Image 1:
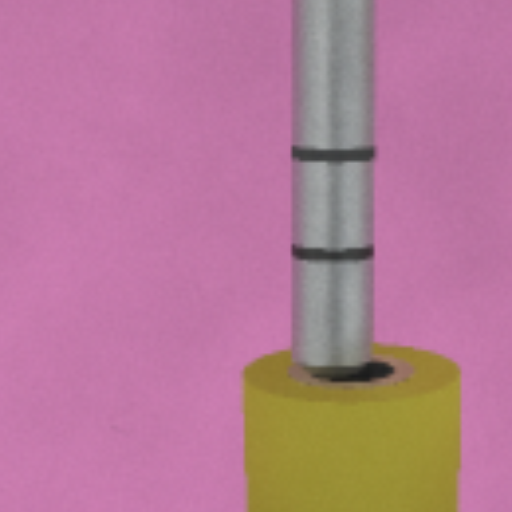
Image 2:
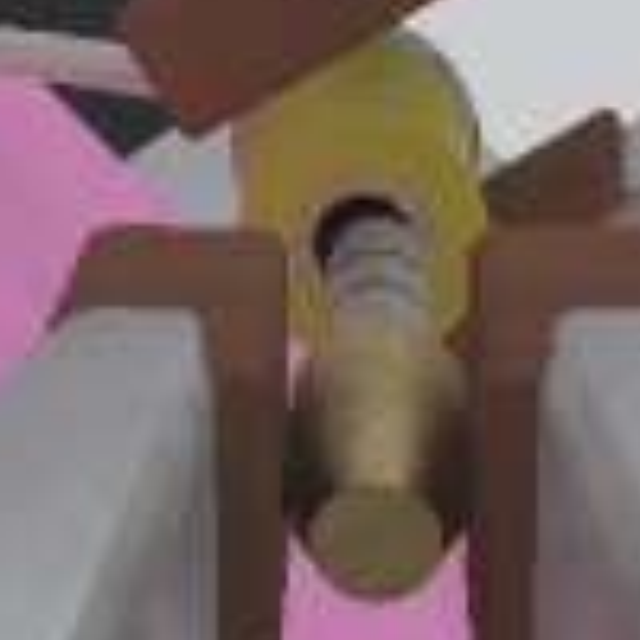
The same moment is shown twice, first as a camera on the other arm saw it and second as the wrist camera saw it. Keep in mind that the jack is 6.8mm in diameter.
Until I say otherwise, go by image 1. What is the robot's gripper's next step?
Move the grasped audio plug 1 mm right. Then slide it straight in.

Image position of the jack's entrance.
[351, 370]

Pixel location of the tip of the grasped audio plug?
[332, 369]

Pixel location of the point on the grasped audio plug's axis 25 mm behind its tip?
[334, 45]

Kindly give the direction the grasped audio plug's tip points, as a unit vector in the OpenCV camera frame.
[-0.01, 0.97, 0.24]

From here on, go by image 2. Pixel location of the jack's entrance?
[363, 242]

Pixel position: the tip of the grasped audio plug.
[378, 259]

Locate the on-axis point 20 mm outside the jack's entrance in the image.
[371, 327]

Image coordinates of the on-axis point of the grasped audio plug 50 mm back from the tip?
[376, 527]

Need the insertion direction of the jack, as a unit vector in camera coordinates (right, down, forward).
[-0.03, -0.14, 0.99]

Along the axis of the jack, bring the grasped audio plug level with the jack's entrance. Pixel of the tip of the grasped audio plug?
[377, 258]

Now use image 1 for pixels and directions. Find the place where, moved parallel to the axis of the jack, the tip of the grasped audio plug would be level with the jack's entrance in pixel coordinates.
[332, 371]
